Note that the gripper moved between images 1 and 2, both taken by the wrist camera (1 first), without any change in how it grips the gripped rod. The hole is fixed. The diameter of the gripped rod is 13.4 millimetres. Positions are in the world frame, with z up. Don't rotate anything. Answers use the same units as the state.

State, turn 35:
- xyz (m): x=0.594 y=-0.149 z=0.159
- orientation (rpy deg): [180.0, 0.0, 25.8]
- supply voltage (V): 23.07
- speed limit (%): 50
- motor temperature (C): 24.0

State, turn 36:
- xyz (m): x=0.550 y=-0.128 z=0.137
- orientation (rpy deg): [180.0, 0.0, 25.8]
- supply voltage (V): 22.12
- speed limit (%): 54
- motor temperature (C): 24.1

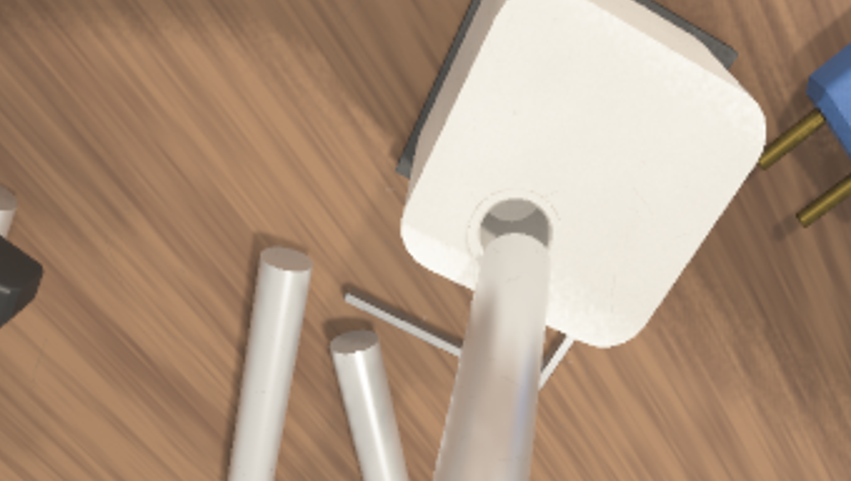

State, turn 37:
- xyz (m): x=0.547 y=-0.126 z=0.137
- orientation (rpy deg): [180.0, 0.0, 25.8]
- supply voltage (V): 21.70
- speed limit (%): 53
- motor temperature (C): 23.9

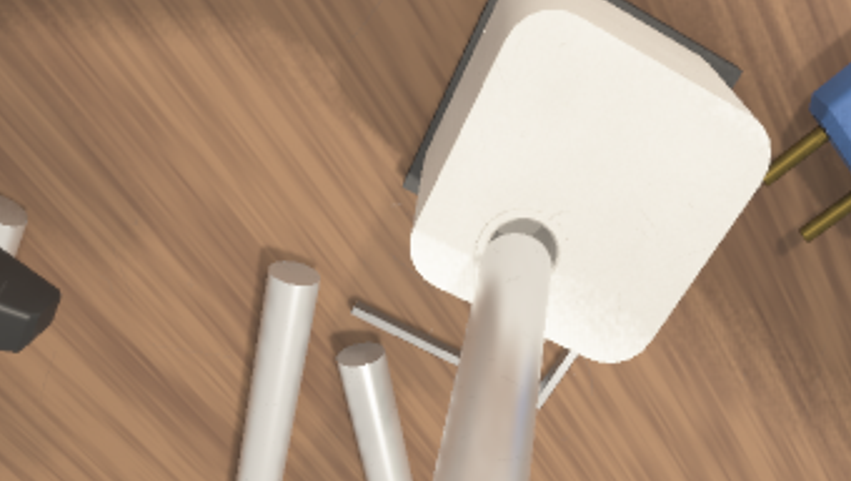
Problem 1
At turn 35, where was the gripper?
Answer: x=0.594 y=-0.149 z=0.159
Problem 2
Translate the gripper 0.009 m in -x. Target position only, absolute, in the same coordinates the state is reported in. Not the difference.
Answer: x=0.538 y=-0.126 z=0.137
